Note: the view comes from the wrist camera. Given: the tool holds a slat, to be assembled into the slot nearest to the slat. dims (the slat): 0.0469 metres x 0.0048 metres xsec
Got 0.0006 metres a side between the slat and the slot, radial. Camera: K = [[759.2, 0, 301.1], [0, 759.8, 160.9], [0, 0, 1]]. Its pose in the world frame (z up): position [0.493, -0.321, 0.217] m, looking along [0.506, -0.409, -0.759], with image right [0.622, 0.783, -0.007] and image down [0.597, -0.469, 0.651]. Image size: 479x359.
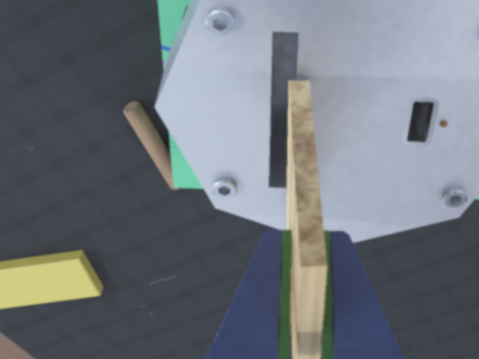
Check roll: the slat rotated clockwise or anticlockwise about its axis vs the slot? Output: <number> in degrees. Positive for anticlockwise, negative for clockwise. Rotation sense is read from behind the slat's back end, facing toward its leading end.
1

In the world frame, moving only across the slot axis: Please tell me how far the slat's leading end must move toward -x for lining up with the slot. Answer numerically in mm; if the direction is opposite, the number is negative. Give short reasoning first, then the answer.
Move to the right ≈ -3.9 mm, along [0.65, 0.76, 0.00]
Move further from the camera ≈ -11.0 mm, along [0.76, -0.65, 0.00]
x: -3.9 × 0.65 + -11.0 × 0.76 = -10.9 mm
So: 10.9

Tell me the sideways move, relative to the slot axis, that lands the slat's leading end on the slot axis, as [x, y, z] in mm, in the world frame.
[-10.9, 4.1, 0.0]

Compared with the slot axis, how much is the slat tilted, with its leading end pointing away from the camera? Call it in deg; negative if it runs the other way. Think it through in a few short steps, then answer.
Leading end at (296, 156)
50 mm back along its center line: (307, 314)
If it were straight, that would be at (294, 314)
The difference has a component of 0.4 px nearer to the camera
At about 3.08 px/mm, that's 0.4 / 3.08 = 0.1 mm
Its back end leans asin(0.1 / 50) = 0° that way
So: 0

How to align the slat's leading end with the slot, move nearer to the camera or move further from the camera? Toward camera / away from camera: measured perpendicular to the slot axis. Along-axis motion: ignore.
Nearer

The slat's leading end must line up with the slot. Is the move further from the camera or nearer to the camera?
Nearer

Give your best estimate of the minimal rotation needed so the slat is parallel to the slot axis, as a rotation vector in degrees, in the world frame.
[2, -2, 0]

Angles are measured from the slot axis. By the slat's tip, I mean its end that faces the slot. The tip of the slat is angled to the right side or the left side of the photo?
It is angled to the left side.

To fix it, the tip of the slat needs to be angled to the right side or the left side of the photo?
It needs to be angled to the right side.

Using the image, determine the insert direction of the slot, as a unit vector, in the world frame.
[0.00, 0.00, -1.00]
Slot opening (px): (282, 116)
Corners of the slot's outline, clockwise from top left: (272, 31), (298, 32), (290, 188), (268, 187)
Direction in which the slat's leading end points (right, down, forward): [-0.05, -0.65, 0.76]
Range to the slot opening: 18.8 cm
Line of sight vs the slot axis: 37°
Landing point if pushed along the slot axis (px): (297, 151)
